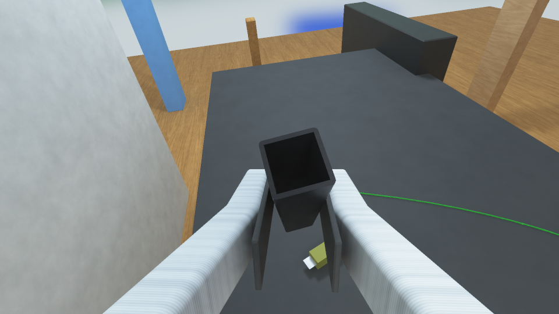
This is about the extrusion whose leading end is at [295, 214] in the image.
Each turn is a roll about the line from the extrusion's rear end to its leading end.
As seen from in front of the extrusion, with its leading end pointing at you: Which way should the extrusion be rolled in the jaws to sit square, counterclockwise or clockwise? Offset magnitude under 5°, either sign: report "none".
Counterclockwise
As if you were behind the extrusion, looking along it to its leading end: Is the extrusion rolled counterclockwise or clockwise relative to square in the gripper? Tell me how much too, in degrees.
Counterclockwise, 16°
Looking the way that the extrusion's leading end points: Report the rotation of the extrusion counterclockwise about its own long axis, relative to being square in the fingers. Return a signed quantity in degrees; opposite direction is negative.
16
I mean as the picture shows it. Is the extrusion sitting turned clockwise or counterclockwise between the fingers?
Counterclockwise
